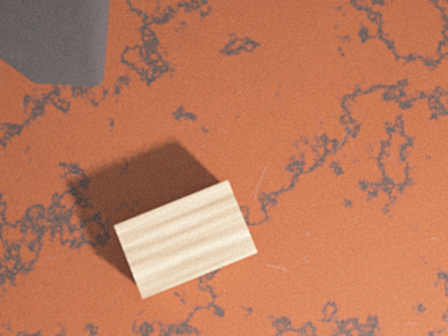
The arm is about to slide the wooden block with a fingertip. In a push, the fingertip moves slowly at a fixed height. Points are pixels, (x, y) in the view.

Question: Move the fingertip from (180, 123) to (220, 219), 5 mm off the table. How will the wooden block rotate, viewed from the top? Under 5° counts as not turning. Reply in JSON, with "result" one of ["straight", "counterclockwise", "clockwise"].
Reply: {"result": "clockwise"}
